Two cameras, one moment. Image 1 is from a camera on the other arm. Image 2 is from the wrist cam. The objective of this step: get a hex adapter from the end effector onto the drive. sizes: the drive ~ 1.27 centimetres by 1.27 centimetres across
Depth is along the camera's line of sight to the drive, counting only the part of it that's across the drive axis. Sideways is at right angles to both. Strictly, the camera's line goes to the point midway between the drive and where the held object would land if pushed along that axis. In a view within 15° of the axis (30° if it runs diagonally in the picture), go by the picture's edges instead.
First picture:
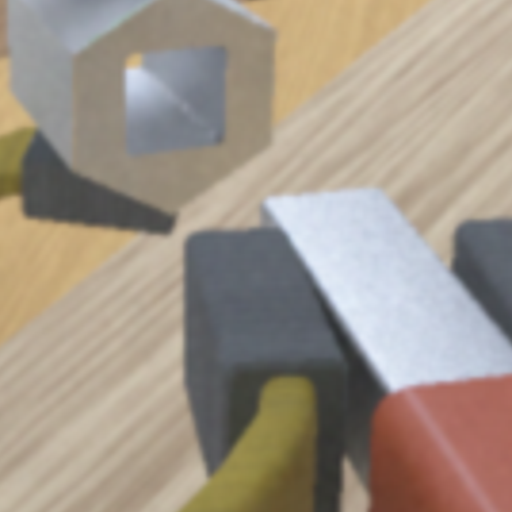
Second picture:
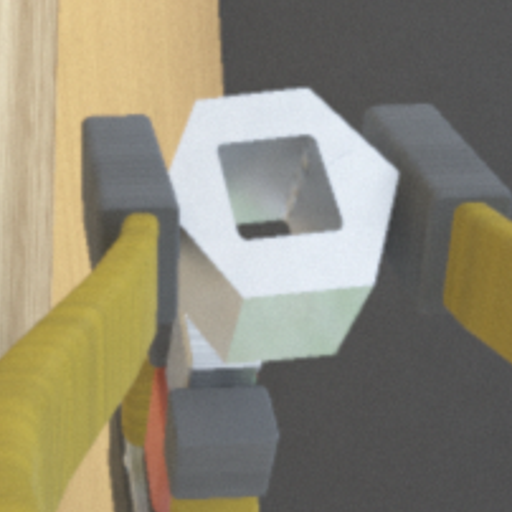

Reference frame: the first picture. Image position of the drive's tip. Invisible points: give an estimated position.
[316, 245]
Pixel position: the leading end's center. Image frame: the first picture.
[176, 100]
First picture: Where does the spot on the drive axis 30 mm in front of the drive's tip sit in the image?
[226, 116]
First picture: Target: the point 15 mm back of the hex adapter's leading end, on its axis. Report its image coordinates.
[131, 60]
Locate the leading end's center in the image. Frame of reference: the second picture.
[255, 265]
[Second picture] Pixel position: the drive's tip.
[218, 328]
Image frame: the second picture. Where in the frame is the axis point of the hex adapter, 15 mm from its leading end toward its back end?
[266, 226]
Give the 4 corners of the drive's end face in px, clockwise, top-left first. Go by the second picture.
[182, 300], [241, 297], [255, 358], [193, 361]
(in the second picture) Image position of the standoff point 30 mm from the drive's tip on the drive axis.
[237, 243]
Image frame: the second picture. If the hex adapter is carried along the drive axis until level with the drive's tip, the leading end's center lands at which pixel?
[231, 359]
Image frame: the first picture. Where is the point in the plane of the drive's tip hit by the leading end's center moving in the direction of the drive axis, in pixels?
[265, 240]
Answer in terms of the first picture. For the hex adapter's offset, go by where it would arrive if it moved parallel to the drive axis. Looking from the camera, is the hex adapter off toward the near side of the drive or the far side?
Near side
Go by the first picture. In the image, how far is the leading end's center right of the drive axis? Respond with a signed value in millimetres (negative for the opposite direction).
-4.0
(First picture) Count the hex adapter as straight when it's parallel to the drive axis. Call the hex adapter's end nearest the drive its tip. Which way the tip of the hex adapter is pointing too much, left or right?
It points too much to the right.
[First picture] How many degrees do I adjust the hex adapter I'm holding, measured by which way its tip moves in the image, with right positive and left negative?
-8°
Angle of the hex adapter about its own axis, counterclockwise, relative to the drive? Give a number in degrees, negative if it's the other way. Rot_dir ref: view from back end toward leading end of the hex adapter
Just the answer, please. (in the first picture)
+2
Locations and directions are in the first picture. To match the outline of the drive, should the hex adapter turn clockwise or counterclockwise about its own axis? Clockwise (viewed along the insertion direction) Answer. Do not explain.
Clockwise
